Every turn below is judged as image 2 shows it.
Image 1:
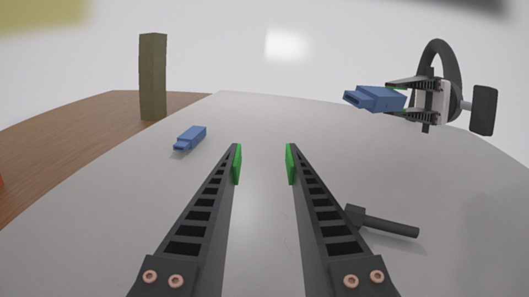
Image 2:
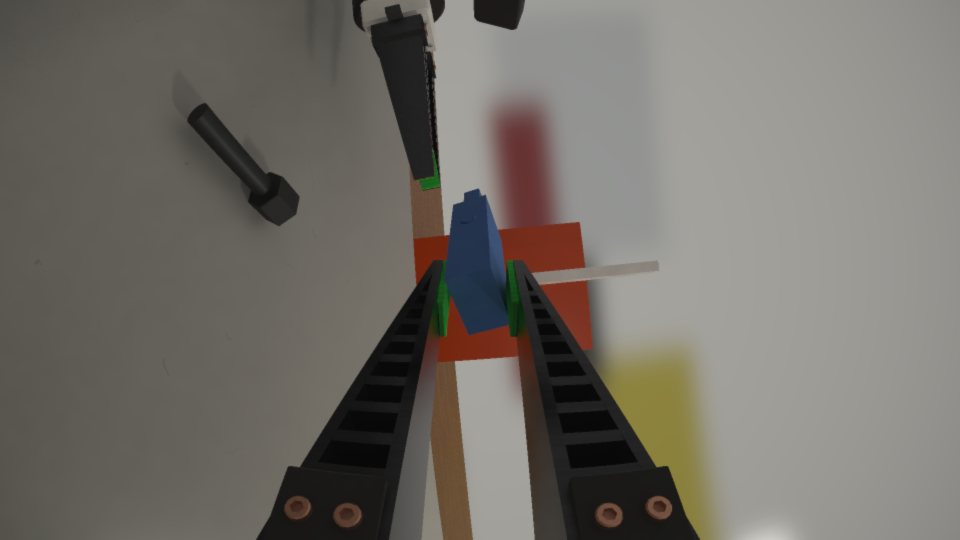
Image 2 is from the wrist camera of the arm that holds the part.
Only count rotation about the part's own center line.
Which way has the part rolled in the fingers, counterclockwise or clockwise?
Counterclockwise
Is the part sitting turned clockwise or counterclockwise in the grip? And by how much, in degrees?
Counterclockwise, 18°
